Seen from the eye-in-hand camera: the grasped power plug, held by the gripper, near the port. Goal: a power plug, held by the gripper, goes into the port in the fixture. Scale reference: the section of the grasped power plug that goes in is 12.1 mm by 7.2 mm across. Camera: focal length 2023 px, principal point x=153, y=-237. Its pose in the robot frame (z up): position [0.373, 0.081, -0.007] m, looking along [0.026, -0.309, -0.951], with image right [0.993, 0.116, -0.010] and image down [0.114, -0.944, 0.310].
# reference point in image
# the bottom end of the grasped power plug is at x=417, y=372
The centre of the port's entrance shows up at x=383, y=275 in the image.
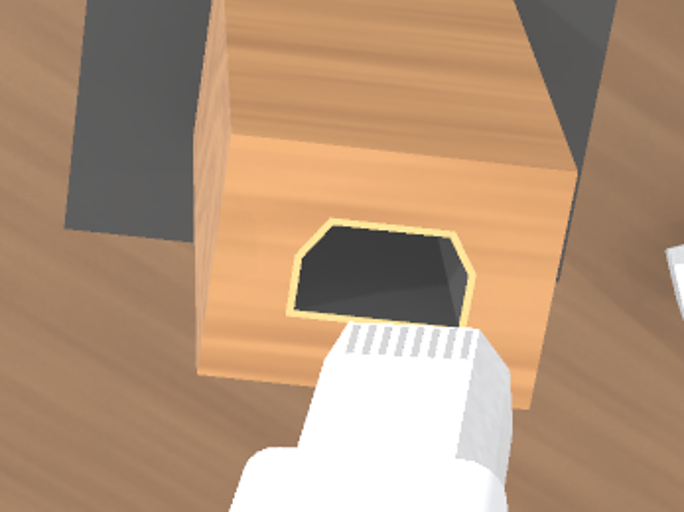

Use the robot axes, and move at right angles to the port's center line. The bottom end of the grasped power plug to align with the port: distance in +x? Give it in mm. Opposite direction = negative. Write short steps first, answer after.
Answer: Move right ≈ -1.1 mm, along [0.95, 0.31, 0.00]
Move away from the camera ≈ 2.8 mm, along [0.31, -0.95, 0.00]
x: -1.1 × 0.95 + 2.8 × 0.31 = -0.2 mm
Answer: -0.2
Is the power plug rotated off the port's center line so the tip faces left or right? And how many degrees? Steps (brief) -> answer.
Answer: Tip at x=417, y=372
10 mm back along its center line: x=396, y=462
If it were straight, that would be at x=435, y=470
The difference has a component of 37.3 px left
At about 16.43 px/mm, that's 37.3 / 16.43 = 2.3 mm
Its back end leans asin(2.3 / 10) = 13° that way, so its tip points right
Answer: Right, 13 degrees
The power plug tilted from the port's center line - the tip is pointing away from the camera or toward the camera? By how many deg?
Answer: Away, 5 degrees
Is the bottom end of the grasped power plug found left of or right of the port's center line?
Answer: Right
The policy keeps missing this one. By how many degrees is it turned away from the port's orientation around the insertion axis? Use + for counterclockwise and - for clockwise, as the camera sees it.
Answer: 12°
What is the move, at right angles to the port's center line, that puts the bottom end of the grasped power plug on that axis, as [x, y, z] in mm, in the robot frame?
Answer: [-0.1, -3.0, 0.0]
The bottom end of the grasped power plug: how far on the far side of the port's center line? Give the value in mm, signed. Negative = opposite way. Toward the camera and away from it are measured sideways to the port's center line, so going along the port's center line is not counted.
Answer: -2.8
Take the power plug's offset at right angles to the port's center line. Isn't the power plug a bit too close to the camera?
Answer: Yes
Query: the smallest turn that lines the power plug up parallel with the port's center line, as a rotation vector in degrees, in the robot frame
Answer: [0, 14, 0]
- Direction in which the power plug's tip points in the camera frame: [0.25, -0.27, 0.93]
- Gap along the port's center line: 16.4 mm
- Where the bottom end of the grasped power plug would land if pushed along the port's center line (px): x=392, y=239
